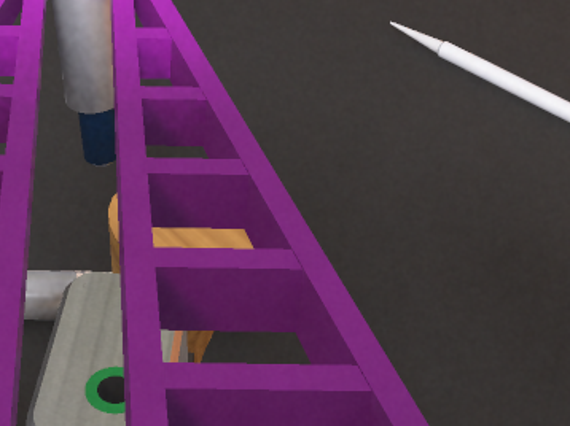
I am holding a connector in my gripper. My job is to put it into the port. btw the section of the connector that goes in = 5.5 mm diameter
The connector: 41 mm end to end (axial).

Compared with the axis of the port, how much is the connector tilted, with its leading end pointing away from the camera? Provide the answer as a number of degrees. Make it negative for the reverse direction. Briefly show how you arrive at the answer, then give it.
If it were straight, the connector would be seen about 56° from end-on
It's seen about 55° from end-on
Its tail end leans 56 - 55 = 1° toward the camera, so its leading end points away from the camera
So: 1
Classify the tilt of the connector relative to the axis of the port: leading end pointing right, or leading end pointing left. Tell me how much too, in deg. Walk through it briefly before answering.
Leading end at (102, 158)
20 mm back along its center line: (87, 44)
If it were straight, that would be at (97, 43)
The difference has a component of 9.6 px left
At about 6.78 px/mm, that's 9.6 / 6.78 = 1.4 mm
Its tail end leans asin(1.4 / 20) = 4° that way, so its leading end points right
So: 4° right
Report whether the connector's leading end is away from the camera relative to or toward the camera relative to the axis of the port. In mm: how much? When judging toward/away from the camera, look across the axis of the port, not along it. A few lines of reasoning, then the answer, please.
Leading end at (102, 158), port at (115, 389)
Gap along the axis ≈ 44.0 mm
Pushed straight in, it lands at (111, 385)
Its miss has a component of 4.4 px away from the camera
Scale that way ≈ 4.63 px/mm
Offset = 4.4 / 4.63 = 1.0 mm
So: 1.0 mm away
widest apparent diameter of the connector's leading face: 25 px
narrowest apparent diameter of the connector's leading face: 15 px
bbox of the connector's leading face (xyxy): [89, 151, 114, 166]
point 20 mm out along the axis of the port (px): (111, 290)
